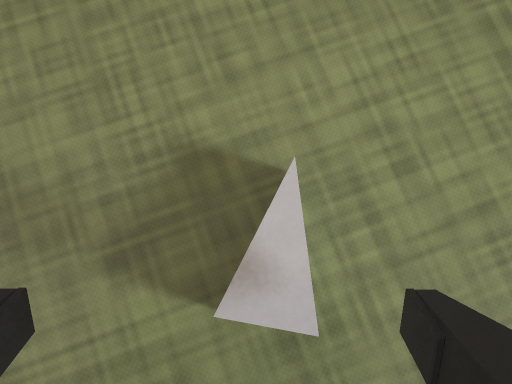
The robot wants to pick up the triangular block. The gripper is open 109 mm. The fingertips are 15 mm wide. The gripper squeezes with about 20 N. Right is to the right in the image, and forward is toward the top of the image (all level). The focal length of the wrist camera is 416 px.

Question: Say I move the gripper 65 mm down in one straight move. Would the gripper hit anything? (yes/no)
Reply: yes

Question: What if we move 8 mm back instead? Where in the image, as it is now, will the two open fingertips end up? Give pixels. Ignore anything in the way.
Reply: (28, 336) and (403, 337)

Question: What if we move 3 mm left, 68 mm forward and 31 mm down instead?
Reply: (81, 126) and (354, 128)

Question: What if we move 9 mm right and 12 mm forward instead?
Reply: (66, 267) and (429, 268)
